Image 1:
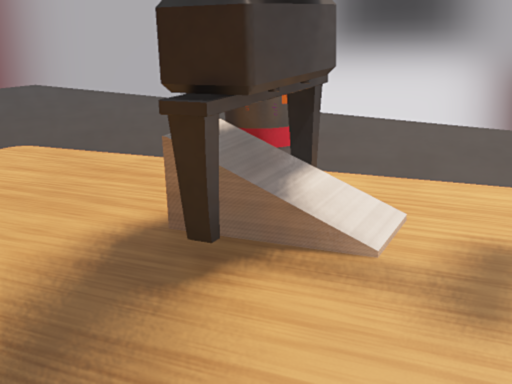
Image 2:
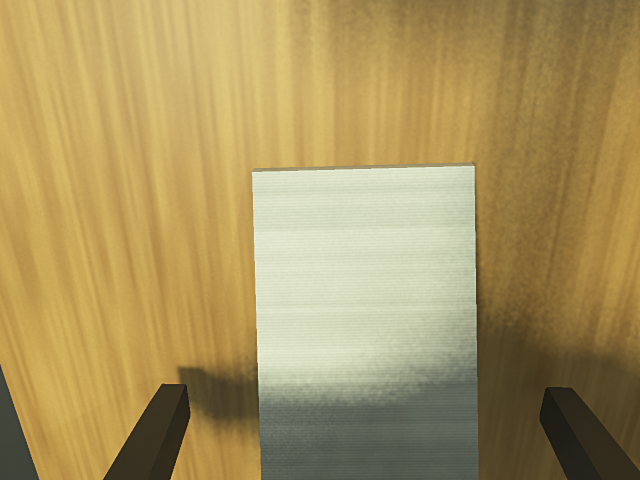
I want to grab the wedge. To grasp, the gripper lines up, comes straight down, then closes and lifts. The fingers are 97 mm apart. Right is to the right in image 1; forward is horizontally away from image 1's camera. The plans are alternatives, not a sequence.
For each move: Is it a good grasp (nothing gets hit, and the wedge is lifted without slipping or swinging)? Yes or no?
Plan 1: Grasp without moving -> Yes
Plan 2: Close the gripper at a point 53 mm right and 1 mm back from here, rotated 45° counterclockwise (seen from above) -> No
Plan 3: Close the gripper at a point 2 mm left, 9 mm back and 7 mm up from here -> Yes
